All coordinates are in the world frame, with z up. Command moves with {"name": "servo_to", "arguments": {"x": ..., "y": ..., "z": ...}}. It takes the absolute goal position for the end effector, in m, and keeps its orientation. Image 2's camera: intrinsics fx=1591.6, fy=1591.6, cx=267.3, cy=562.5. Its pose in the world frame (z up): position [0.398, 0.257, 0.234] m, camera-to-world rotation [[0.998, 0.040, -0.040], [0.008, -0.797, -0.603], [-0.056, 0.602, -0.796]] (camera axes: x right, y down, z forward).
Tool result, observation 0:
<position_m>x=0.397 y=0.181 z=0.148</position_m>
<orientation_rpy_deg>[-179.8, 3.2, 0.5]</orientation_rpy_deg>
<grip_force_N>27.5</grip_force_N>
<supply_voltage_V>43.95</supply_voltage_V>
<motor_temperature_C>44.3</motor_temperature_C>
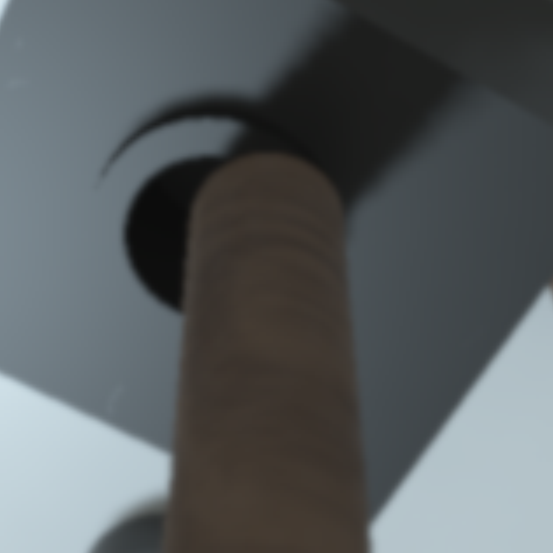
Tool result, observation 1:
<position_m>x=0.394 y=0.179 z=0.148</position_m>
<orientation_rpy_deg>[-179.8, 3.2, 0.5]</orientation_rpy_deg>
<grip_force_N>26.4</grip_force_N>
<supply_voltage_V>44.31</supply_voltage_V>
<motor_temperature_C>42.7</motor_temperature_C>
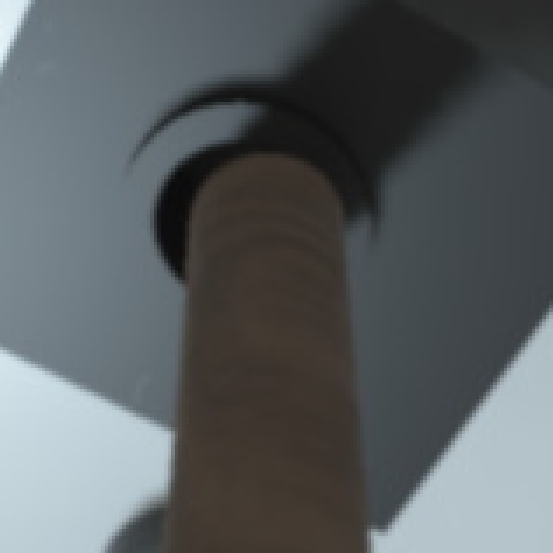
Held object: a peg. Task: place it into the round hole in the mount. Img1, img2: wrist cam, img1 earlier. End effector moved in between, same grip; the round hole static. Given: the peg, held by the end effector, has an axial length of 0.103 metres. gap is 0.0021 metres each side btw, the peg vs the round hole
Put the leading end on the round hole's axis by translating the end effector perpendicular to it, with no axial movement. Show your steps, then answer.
Now at x=0.394 y=0.179 z=0.148
Move by x=-0.003 y=-0.002 z=0.000
x: 0.394 - 0.003 = 0.391
y: 0.179 - 0.002 = 0.177
z: 0.148 + 0.000 = 0.148
Answer: {"name": "servo_to", "arguments": {"x": 0.391, "y": 0.177, "z": 0.148}}
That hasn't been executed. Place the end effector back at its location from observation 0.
{"name": "servo_to", "arguments": {"x": 0.397, "y": 0.181, "z": 0.148}}
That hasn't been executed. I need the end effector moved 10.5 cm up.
{"name": "servo_to", "arguments": {"x": 0.394, "y": 0.179, "z": 0.253}}
